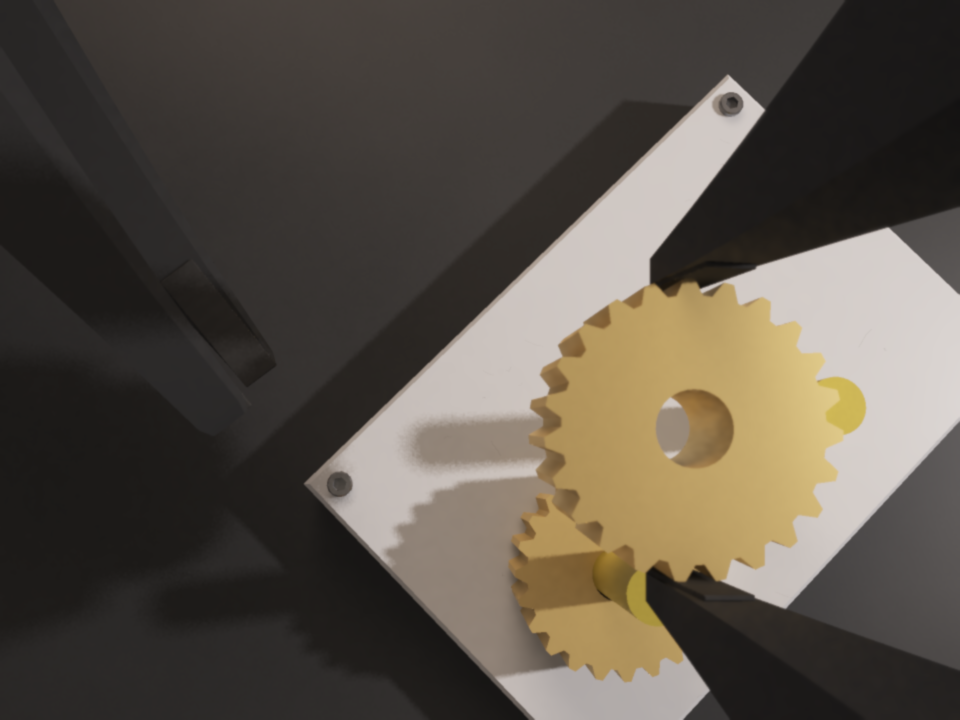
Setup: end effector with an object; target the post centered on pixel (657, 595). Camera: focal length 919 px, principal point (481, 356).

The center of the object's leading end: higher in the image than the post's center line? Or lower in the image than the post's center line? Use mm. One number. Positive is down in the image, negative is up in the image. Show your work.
Leading end at (656, 427), post at (657, 595)
Gap along the axis ≈ 4.7 mm
Pushed straight on, it lands at (649, 429)
Its miss has a component of 165.6 px up in the image
Scale that way ≈ 6.57 px/mm
Offset = 165.6 / 6.57 = 25.2 mm
=> -25.2
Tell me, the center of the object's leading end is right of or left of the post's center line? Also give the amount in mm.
0.5 mm left
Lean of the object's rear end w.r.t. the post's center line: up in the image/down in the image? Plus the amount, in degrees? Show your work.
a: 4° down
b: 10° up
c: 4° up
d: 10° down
Leading end at (656, 427)
20 mm back along its center line: (692, 428)
If it were straight, that would be at (690, 418)
The difference has a component of 9.8 px down in the image
At about 7.74 px/mm, that's 9.8 / 7.74 = 1.3 mm
Its rear end leans asin(1.3 / 20) = 4° that way, so its leading end points up in the image
=> a
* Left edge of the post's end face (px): (626, 595)
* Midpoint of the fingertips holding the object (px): (664, 427)
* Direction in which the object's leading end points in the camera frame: [-0.05, 0.07, 1.00]
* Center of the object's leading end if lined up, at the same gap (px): (664, 598)
